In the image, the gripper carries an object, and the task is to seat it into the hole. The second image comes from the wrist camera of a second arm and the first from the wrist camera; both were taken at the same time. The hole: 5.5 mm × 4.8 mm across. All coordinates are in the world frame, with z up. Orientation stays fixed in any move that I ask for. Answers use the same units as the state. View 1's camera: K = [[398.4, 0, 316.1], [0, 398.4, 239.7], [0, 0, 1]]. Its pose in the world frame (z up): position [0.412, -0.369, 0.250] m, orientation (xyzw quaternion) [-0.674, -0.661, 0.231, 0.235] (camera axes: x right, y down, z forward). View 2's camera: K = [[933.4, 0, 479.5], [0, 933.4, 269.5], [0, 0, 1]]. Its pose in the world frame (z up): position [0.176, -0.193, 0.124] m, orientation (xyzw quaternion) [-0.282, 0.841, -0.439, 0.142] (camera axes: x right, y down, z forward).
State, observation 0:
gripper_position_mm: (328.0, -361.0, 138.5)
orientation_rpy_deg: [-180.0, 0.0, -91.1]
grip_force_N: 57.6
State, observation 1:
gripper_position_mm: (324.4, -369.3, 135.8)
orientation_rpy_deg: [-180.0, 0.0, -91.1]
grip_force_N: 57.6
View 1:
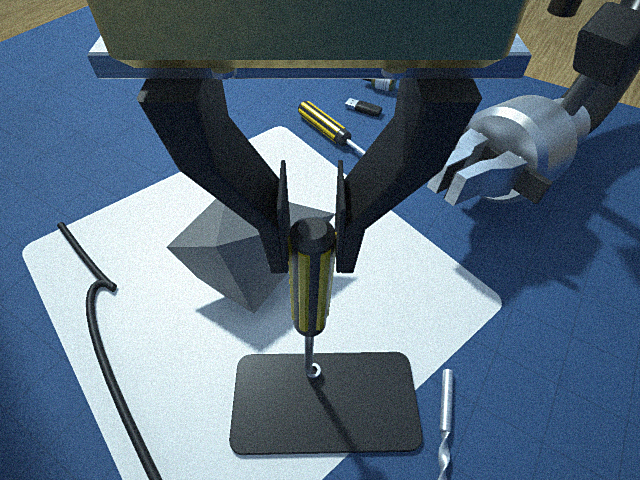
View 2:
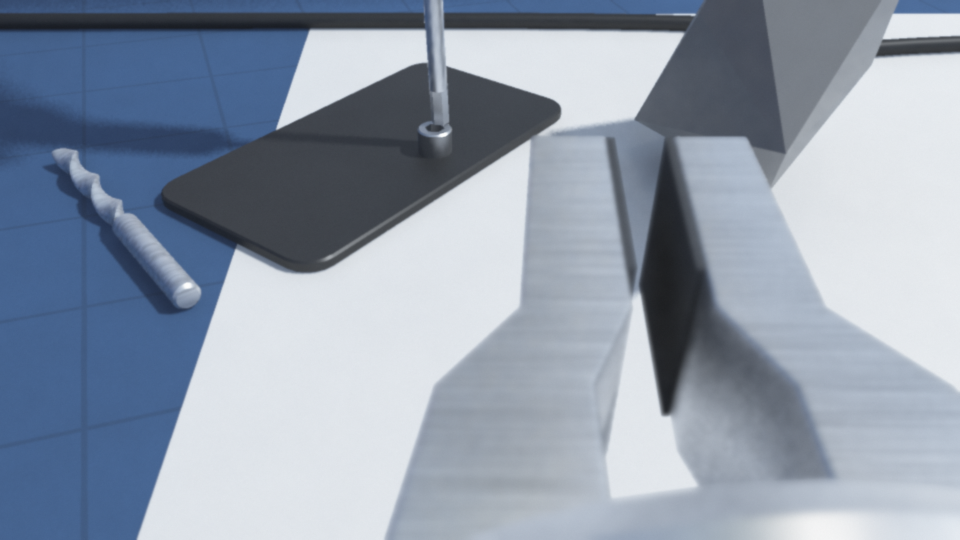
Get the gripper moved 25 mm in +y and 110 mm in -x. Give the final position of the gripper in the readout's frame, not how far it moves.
(214.4, -344.3, 135.8)
